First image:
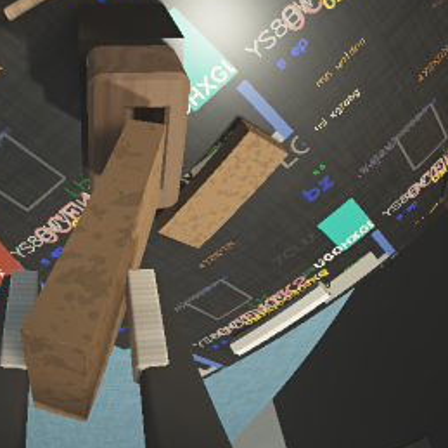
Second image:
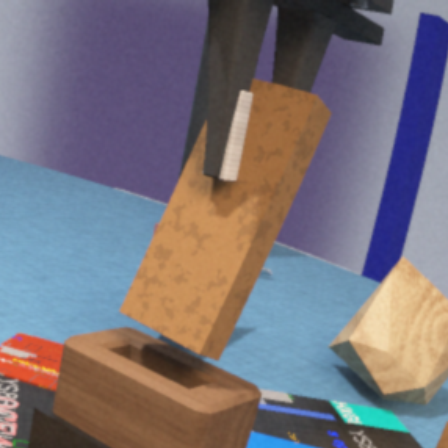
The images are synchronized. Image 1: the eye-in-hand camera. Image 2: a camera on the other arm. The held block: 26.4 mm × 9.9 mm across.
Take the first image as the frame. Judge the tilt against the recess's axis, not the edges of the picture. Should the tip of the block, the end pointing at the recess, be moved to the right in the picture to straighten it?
No
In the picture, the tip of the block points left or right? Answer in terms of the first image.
right
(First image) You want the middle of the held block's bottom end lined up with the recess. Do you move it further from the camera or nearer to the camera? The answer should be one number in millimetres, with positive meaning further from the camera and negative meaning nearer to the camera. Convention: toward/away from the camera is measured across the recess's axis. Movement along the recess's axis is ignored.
0.8
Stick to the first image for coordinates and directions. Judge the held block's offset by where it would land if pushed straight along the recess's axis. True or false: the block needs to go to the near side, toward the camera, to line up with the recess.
False
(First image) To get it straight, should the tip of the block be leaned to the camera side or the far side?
Lean it 7° to the camera side.
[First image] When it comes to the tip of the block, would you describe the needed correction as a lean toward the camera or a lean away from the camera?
Toward
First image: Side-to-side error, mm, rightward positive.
-0.8 mm
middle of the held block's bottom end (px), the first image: (143, 164)
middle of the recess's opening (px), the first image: (144, 151)
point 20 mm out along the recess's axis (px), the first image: (153, 196)
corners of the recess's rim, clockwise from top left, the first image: (126, 110), (166, 109), (159, 187), (124, 189)
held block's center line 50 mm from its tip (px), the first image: (90, 305)
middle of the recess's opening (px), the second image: (157, 362)
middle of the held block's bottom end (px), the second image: (168, 335)
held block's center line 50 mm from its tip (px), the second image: (251, 153)
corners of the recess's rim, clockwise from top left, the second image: (103, 345), (131, 340), (213, 379), (188, 386)
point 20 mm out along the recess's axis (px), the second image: (174, 285)
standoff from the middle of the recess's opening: 7.1 mm
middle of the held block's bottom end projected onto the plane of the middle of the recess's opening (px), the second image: (162, 362)
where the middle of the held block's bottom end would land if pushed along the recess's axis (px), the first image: (140, 149)
